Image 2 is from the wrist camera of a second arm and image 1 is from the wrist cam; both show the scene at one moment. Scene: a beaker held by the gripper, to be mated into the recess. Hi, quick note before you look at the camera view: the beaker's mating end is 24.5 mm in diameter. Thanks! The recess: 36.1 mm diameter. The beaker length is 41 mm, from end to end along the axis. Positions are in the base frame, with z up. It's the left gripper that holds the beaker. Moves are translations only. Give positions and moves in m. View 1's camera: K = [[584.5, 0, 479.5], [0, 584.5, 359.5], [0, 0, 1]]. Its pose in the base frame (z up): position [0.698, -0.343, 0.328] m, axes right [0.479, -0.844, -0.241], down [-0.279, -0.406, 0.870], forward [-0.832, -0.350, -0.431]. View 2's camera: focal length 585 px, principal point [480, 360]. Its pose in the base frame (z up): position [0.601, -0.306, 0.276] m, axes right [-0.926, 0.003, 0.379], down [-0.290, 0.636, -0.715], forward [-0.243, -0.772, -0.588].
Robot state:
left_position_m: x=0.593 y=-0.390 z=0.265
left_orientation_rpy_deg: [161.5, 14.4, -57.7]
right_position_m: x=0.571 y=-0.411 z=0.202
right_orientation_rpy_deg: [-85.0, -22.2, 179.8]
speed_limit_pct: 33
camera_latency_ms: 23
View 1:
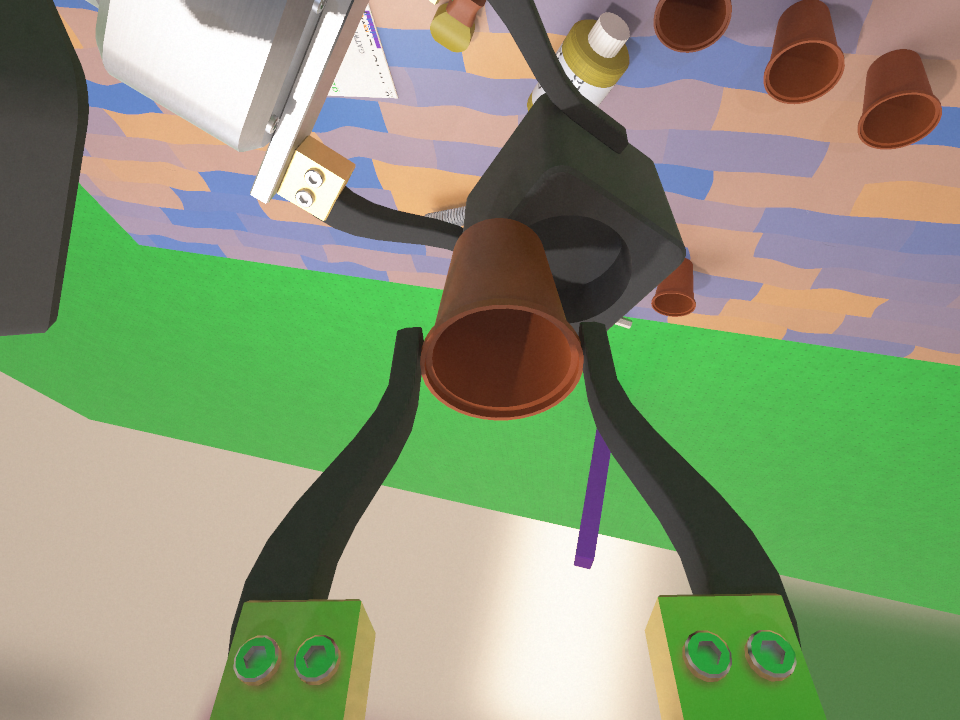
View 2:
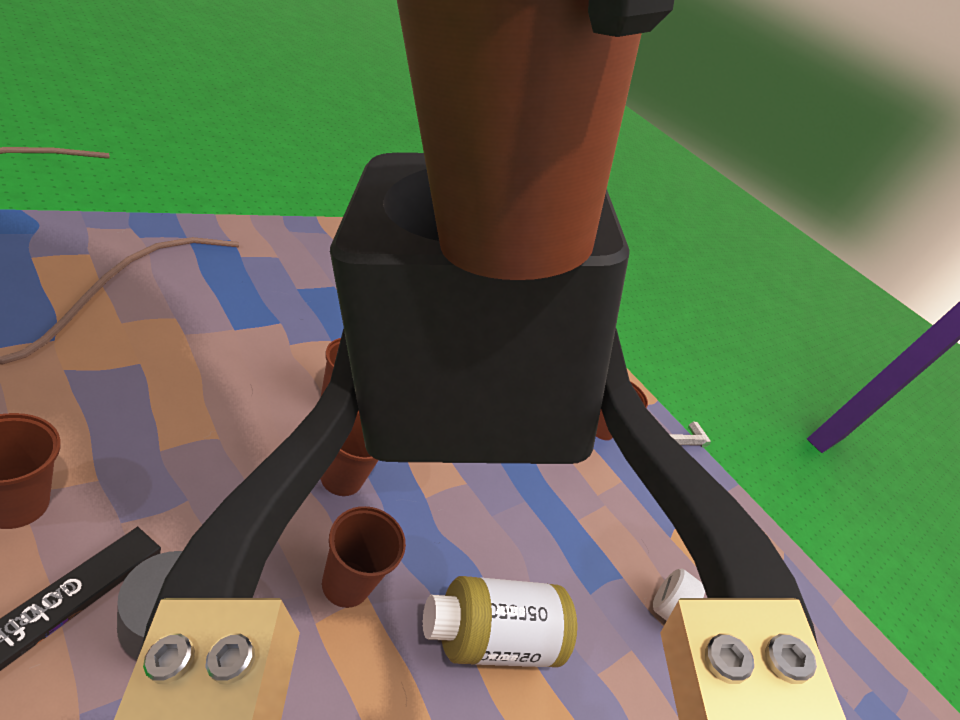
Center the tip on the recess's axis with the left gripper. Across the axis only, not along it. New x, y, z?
x=0.598 y=-0.408 z=0.263
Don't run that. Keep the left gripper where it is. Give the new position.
x=0.593 y=-0.390 z=0.265
